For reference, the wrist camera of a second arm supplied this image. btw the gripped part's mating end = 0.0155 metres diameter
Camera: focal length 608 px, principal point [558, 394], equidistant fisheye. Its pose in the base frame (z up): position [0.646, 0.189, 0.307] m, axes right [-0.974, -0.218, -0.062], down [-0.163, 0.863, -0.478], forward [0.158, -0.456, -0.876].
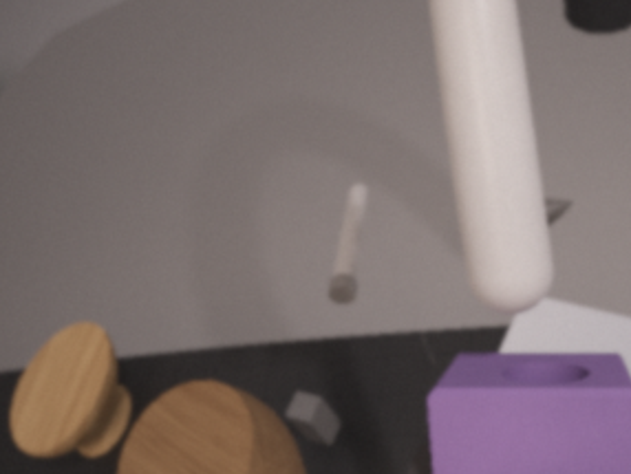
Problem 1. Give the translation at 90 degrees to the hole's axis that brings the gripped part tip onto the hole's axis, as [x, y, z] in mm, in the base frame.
[-5.3, -0.8, 0.0]

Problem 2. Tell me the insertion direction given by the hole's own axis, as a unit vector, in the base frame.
[-0.11, 0.70, -0.71]

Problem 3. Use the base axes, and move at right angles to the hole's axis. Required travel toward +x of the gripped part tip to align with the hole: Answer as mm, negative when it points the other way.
-5.3

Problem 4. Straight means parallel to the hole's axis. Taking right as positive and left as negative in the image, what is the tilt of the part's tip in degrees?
8°

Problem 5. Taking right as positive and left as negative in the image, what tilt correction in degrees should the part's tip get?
-8°
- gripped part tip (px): [516, 312]
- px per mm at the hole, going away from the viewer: 1.3
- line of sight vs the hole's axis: 76 deg
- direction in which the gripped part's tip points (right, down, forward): [0.13, 0.95, 0.30]
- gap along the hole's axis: 11.2 mm
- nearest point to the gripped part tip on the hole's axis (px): [545, 313]
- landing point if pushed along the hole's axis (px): [517, 371]
